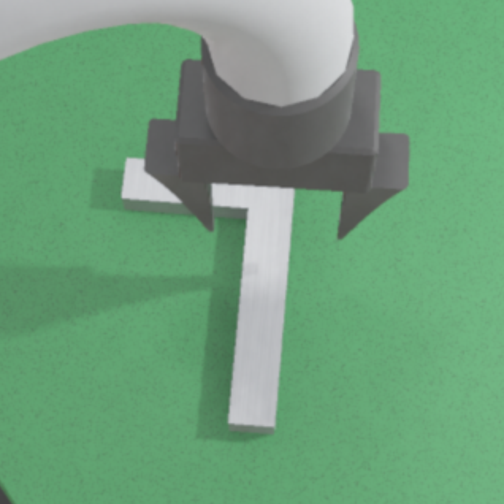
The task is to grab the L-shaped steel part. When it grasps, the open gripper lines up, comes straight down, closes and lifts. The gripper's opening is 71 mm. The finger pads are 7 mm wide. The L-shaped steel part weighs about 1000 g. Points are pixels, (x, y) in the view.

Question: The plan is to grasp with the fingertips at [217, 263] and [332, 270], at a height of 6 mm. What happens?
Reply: It's held firmly, and lifts cleanly.
